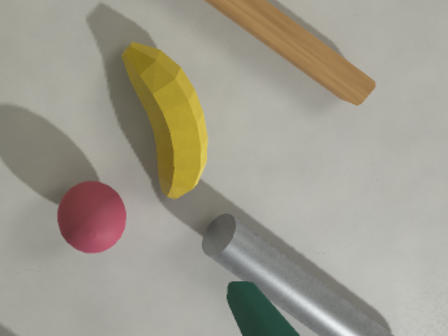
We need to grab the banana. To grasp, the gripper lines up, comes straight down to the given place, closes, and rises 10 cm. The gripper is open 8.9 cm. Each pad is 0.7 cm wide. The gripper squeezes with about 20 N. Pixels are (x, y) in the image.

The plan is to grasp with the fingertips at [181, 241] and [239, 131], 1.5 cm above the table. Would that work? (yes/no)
no
